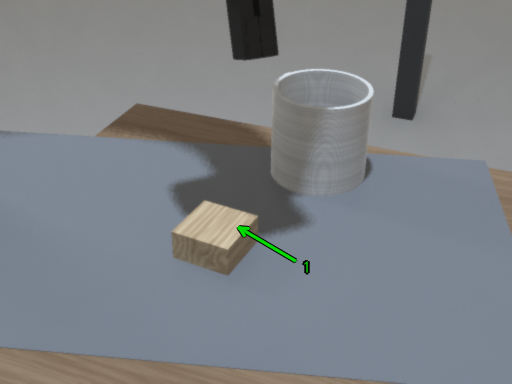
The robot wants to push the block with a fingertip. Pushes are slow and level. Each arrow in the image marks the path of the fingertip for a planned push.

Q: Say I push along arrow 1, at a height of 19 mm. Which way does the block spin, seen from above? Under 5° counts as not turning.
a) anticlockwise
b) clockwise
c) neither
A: a
